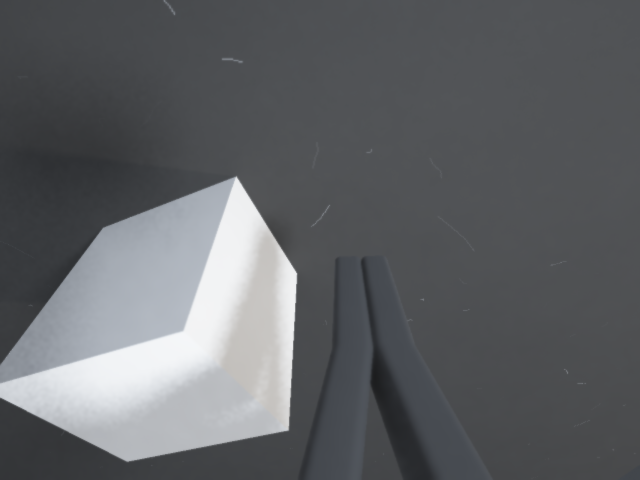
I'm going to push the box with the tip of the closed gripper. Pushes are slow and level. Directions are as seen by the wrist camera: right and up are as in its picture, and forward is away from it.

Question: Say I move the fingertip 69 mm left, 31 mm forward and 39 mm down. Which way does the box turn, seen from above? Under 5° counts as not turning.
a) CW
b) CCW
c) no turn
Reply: c
